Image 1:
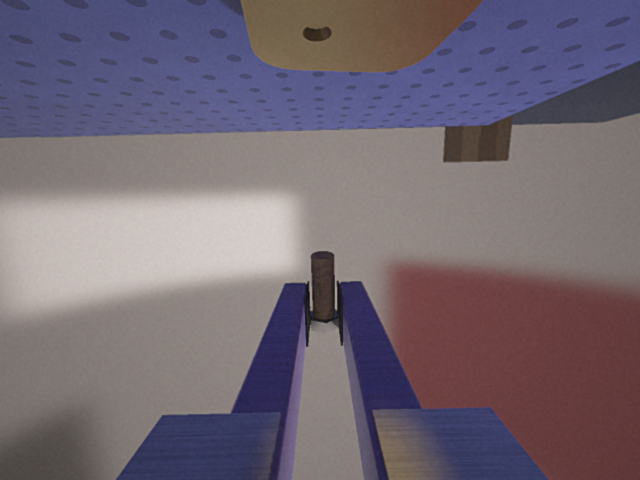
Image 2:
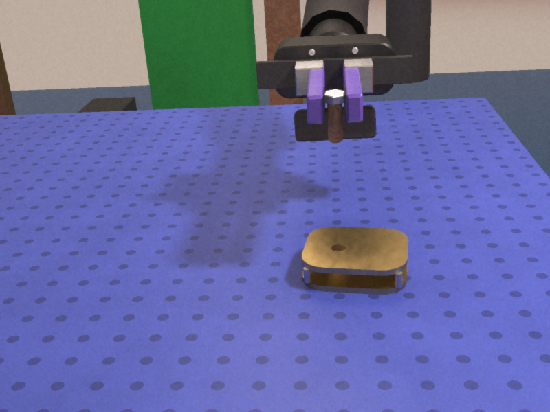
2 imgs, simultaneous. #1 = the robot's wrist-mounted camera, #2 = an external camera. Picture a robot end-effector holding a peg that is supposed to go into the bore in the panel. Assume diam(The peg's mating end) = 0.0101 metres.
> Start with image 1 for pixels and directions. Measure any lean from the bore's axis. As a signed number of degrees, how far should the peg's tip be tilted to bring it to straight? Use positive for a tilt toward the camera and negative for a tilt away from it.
-5°
